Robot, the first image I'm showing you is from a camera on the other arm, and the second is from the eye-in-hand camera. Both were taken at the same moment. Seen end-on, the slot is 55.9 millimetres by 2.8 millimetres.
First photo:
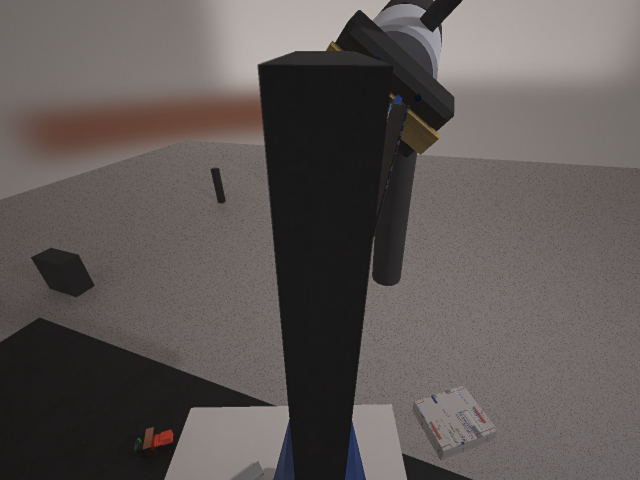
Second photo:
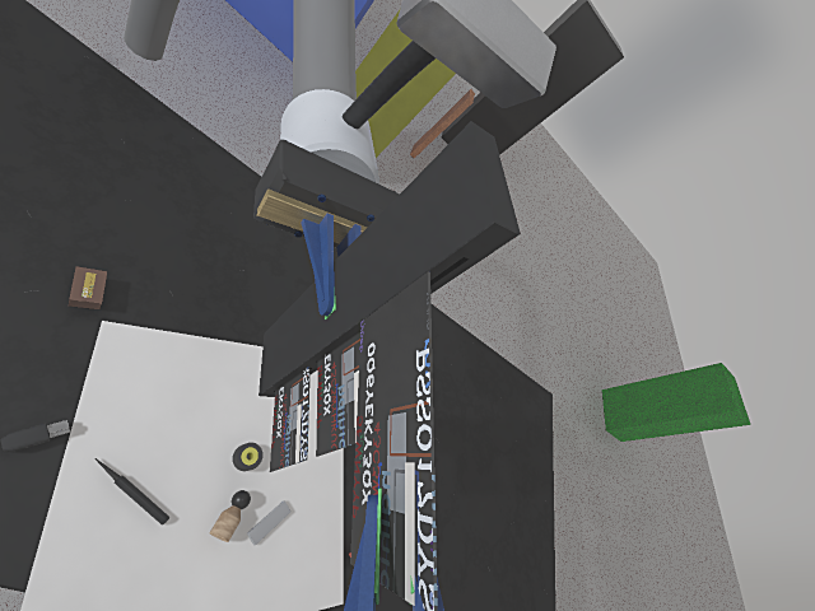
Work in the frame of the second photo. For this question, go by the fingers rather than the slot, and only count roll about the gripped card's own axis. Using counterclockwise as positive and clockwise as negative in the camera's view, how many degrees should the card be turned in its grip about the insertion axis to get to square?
+26.3°
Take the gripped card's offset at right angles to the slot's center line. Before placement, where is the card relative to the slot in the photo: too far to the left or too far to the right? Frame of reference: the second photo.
It's too far to the left.
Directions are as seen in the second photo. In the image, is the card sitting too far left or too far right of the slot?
Left
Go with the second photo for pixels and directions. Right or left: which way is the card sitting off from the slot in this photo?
left
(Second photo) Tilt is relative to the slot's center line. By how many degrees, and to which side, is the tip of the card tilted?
5.2° to the right
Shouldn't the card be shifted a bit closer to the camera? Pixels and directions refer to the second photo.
No
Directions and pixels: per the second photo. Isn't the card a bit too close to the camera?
Yes
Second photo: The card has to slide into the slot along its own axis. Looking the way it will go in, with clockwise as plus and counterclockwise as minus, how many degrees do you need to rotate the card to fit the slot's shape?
+9.6°
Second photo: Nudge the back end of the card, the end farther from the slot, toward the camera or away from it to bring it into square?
Toward the camera
